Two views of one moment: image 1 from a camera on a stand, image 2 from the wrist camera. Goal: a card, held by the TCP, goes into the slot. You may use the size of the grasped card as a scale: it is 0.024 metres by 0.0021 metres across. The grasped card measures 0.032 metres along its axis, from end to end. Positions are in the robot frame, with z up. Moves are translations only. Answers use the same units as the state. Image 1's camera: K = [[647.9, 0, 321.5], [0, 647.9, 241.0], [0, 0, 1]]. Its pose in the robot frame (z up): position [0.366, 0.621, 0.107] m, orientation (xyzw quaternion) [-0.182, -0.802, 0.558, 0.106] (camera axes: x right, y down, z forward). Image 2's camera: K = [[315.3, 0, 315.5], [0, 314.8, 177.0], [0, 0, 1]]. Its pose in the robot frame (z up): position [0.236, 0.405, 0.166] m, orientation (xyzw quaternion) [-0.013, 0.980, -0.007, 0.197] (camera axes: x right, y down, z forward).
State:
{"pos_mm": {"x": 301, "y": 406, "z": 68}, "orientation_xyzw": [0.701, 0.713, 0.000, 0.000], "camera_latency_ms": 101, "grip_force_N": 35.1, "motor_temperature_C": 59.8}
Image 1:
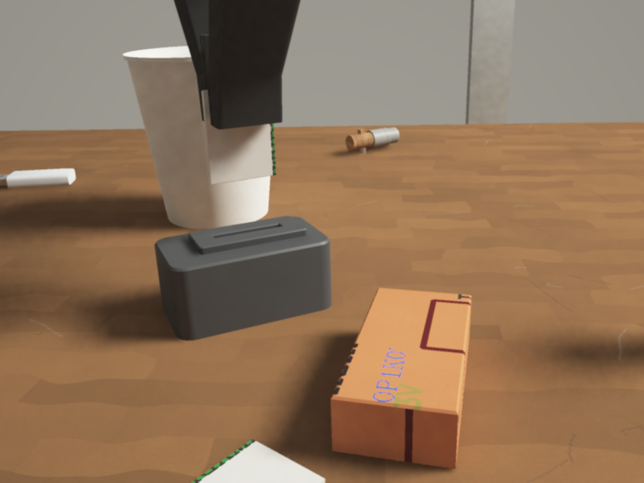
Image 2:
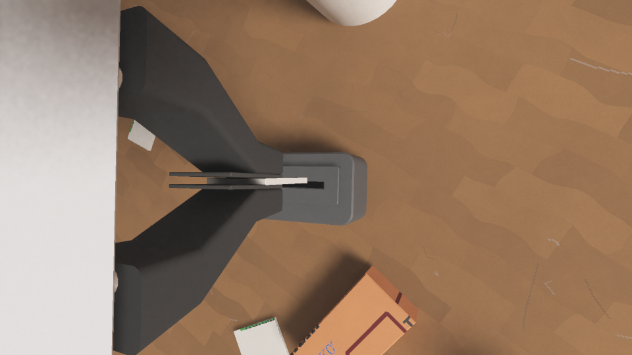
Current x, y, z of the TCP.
{"x": 301, "y": 406, "z": 68}

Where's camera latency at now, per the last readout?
101 ms

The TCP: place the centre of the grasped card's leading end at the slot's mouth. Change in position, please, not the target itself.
{"x": 1, "y": 2, "z": -19}
